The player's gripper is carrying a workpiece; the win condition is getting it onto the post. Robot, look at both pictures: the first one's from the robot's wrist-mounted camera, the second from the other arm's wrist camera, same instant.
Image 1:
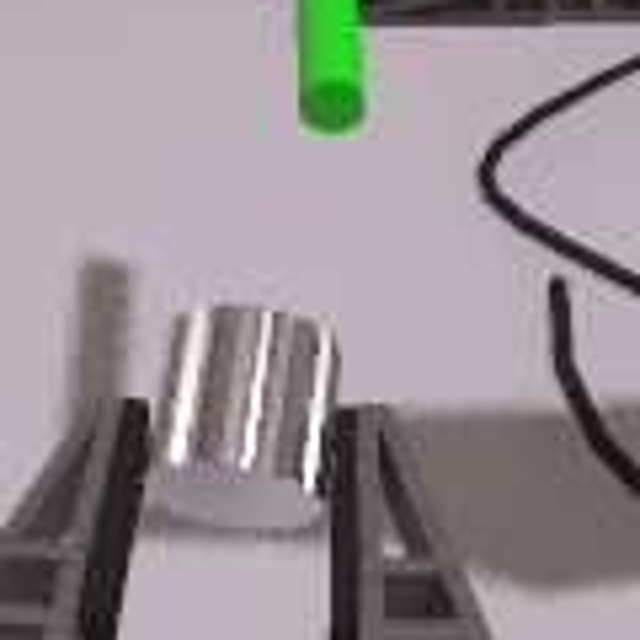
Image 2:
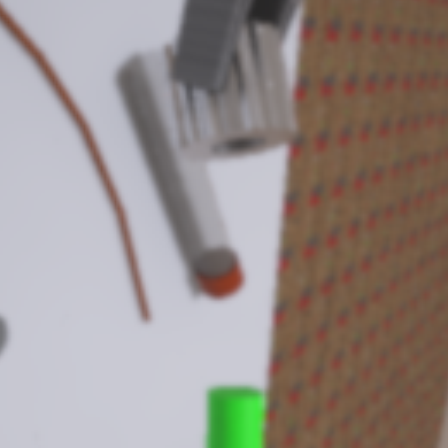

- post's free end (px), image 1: [332, 106]
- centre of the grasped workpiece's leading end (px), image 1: [253, 347]
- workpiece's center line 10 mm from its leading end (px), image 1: [237, 458]
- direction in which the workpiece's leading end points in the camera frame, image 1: [0.10, -0.80, 0.59]
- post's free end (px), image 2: [235, 391]
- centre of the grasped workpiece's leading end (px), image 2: [237, 145]
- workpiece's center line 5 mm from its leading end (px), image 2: [230, 107]
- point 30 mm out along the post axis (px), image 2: [245, 132]
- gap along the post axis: 28.9 mm
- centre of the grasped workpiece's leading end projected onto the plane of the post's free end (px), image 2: [228, 376]
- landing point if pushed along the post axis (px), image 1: [256, 126]
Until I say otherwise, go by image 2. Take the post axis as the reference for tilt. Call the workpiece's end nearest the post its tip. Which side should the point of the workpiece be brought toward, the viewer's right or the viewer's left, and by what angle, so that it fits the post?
The viewer's left, 12°
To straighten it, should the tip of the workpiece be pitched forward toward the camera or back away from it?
The tip should be pitched back away from the camera.
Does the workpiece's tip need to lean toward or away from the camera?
It needs to lean away from the camera.
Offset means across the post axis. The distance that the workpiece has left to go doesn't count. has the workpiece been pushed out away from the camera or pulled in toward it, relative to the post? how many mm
pushed out away from the camera, 7.9 mm
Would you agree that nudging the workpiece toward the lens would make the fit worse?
No
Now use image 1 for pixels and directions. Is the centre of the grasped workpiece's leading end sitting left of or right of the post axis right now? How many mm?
left, 7.6 mm
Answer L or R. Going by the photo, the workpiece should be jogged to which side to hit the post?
R
